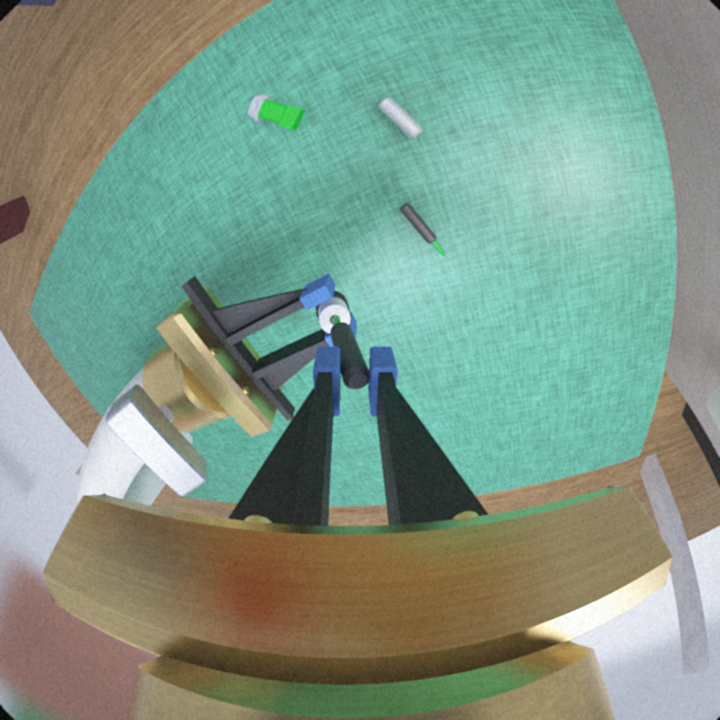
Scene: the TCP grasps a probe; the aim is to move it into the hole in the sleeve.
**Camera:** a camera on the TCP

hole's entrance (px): (334, 319)
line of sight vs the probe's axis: 25°

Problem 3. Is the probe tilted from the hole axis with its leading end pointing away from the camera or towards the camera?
towards
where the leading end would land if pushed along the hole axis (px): (334, 314)
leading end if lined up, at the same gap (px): (335, 321)
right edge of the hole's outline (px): (340, 318)

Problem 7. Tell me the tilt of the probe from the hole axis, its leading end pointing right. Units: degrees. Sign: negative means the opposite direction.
-2

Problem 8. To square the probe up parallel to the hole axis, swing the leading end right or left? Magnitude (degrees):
2° right
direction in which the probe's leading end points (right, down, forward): [-0.22, -0.53, 0.82]
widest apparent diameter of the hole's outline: 12 px
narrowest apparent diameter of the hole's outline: 11 px
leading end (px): (335, 315)
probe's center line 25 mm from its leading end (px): (342, 336)
